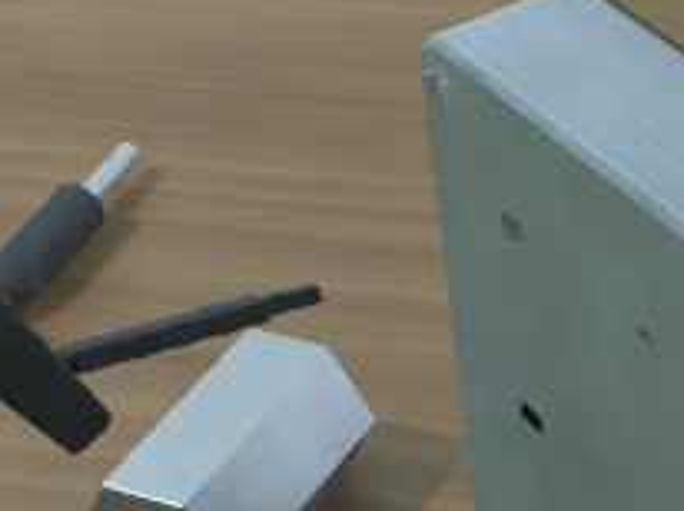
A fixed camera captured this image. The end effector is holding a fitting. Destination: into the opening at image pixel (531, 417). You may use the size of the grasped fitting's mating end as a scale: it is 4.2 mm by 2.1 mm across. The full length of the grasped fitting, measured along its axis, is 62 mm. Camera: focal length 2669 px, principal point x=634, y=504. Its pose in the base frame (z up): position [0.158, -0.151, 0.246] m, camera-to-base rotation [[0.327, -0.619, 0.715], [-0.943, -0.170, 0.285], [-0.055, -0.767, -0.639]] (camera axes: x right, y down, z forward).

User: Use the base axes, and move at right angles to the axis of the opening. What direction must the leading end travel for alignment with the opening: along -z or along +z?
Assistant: -z
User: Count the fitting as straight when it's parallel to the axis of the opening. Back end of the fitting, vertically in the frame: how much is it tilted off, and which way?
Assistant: 7°, up
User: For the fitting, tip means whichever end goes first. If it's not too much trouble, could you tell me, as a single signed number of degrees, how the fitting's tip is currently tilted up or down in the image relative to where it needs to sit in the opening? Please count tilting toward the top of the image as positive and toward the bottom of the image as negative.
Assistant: -7°
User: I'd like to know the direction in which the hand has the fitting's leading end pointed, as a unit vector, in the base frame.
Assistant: [0.67, -0.74, -0.01]
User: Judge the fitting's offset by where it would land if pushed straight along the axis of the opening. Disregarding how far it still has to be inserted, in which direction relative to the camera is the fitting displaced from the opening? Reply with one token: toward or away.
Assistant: away
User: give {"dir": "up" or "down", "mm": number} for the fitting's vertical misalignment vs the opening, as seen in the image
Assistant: {"dir": "up", "mm": 24}
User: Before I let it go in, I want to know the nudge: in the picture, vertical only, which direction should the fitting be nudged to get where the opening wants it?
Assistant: Down
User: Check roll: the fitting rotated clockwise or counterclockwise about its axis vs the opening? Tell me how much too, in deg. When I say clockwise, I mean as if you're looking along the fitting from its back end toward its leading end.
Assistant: Can't tell exactly from this view: probably between 11° clockwise and 34° counterclockwise. A closer look or another angle would help.
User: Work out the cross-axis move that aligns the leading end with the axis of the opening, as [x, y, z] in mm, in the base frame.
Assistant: [-18.1, -24.3, -6.8]
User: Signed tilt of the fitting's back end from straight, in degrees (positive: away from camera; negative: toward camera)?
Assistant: +9°
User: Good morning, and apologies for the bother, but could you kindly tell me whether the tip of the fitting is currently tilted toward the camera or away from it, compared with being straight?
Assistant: Toward
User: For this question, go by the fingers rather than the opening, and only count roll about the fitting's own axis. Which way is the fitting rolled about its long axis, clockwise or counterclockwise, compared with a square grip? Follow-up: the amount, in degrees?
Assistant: Can't tell exactly from this view: somewhere between 16° counterclockwise and 62° counterclockwise. A closer look or another angle would help.
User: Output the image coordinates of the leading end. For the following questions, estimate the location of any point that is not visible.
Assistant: x=317, y=292
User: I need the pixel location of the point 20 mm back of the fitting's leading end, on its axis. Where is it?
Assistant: x=161, y=335
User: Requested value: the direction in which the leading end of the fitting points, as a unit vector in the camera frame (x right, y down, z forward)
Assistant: [0.92, -0.28, 0.27]
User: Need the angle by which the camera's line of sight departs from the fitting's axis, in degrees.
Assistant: 80
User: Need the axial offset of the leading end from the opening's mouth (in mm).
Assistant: 12
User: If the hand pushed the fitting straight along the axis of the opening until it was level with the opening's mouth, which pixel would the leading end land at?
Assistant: x=398, y=258
